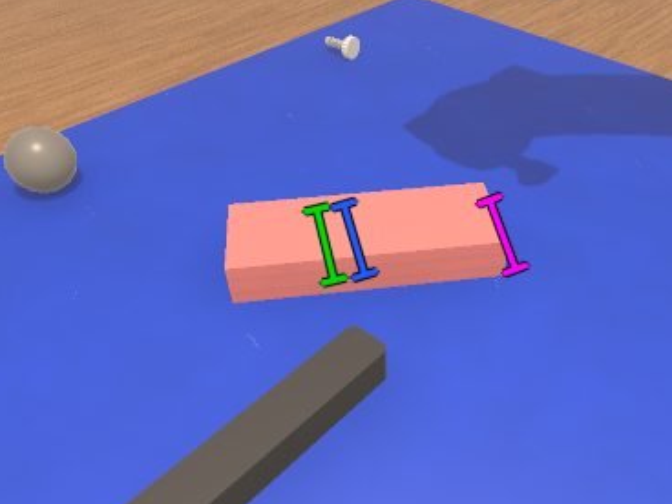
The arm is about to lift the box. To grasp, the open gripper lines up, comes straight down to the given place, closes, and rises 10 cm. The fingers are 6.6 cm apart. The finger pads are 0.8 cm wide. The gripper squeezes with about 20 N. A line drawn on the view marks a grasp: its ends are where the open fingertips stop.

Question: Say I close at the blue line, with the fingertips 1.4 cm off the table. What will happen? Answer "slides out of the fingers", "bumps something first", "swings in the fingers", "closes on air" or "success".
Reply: success
